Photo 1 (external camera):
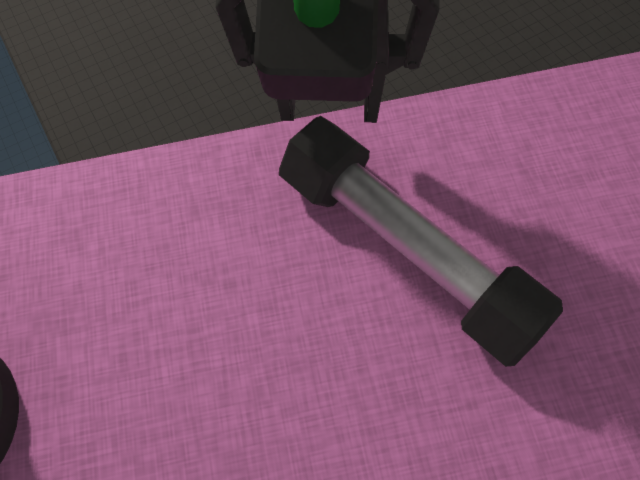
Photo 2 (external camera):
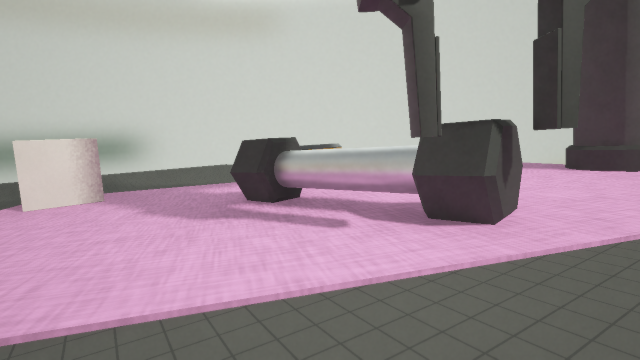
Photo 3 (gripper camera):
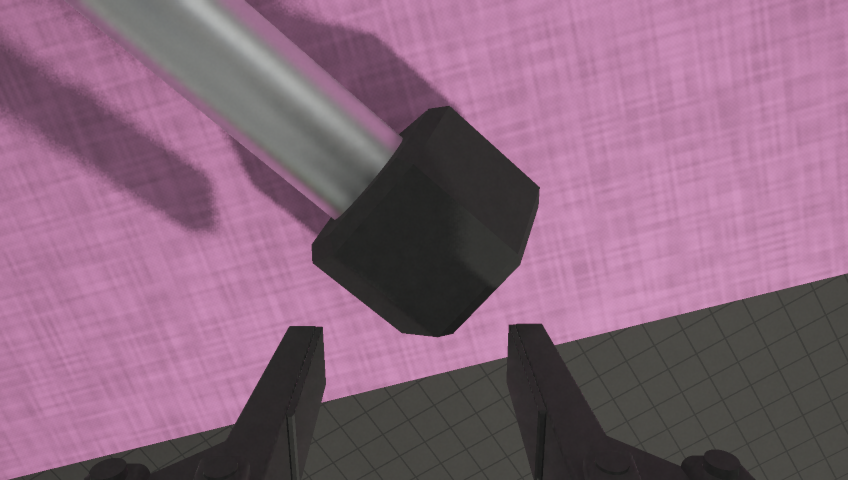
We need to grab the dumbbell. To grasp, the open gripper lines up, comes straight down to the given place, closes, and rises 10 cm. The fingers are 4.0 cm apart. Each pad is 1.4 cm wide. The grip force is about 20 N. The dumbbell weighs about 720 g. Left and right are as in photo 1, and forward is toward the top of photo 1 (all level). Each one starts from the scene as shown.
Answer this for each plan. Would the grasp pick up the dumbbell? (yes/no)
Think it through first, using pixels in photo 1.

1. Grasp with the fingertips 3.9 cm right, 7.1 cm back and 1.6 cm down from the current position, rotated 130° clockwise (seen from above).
Open fingertips: (378, 259) and (424, 209)
Their height above the table: 2.0 cm
Way in: clear.
The fingers overlap it by 1.3 cm from their tips.
Width at the pads: 2.4 cm
Once gripped, the pads press on it head-on.
Weight: about 720 g
Center of mass: (412, 233), 0.4 cm horizontally from the middle of where it's gripped
The pads can hold that.
Answer: yes

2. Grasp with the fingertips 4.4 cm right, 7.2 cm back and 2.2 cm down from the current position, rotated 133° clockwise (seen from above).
Open fingertips: (385, 264) and (433, 217)
Their height above the table: 1.5 cm
Way in: clear.
The fingers overlap it by 1.8 cm from their tips.
Width at the pads: 2.4 cm
Once gripped, the pads press on it head-on.
Weight: about 720 g
Center of mass: (412, 233), 0.0 cm horizontally from the middle of where it's gripped
The pads can hold that.
Answer: yes
